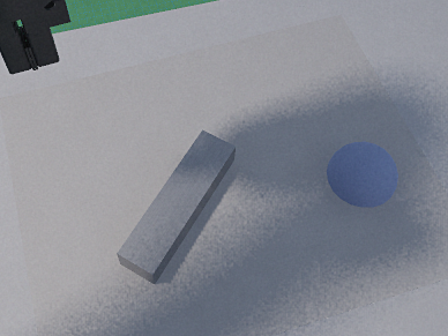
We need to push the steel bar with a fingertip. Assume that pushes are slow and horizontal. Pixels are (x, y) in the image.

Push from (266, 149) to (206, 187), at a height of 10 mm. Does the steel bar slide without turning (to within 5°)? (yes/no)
no
